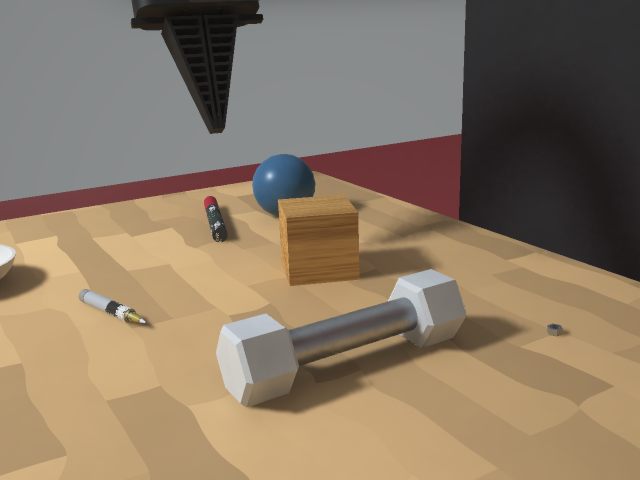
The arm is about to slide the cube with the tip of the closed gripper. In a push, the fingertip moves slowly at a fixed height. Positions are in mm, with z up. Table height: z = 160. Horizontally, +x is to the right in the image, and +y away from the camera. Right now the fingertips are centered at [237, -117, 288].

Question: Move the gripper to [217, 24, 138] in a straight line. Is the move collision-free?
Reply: No.
